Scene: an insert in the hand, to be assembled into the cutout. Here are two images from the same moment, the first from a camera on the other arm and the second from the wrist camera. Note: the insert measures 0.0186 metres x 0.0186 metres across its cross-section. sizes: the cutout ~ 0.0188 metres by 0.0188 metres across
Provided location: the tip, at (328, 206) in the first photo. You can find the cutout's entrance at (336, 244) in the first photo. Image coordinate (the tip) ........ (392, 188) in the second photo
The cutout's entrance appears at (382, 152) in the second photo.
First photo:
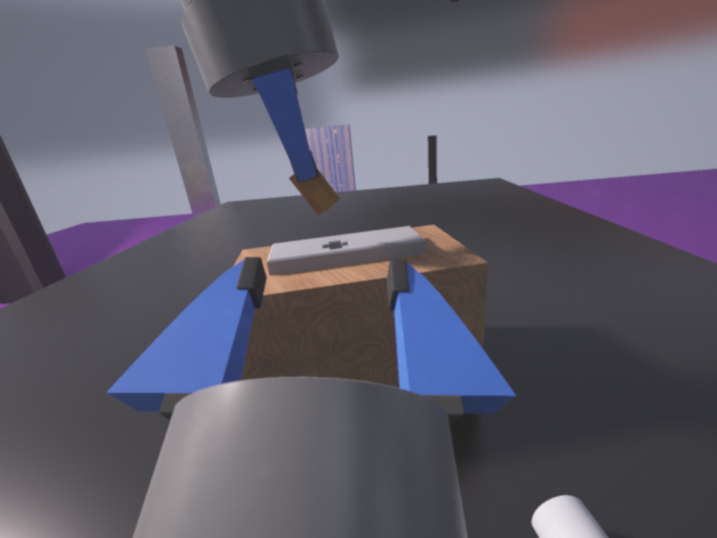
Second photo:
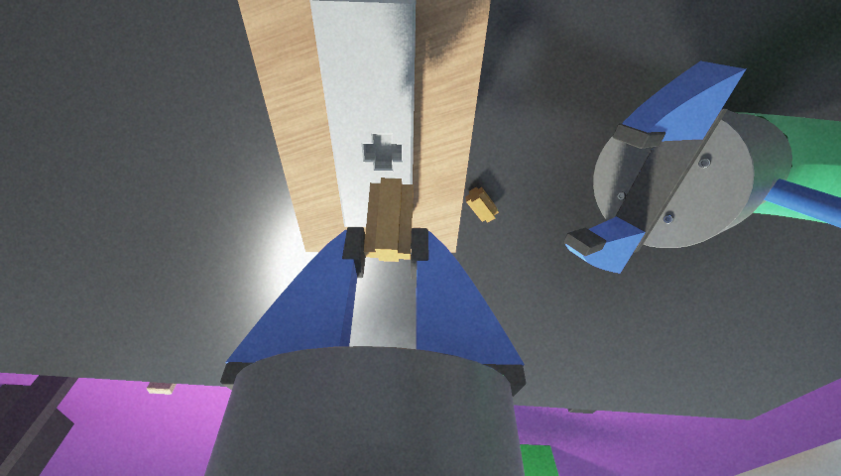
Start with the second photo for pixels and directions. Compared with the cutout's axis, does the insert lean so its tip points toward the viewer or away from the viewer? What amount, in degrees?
31° toward

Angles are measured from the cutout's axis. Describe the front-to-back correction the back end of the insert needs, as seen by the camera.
Leaning toward the camera

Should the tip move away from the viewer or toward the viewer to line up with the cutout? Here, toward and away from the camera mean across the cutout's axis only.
toward

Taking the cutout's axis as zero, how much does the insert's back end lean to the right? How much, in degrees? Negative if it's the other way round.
0

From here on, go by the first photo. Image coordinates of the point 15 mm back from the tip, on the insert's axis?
(315, 188)

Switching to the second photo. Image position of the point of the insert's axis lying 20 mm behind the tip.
(389, 231)

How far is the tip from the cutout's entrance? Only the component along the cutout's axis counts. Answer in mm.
29 mm

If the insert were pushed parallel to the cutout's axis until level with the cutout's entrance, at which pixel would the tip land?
(394, 156)

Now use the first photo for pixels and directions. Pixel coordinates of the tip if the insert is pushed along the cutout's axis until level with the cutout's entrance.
(334, 247)

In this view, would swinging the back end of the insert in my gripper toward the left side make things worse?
Yes

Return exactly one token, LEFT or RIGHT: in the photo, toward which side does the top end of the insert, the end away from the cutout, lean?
LEFT
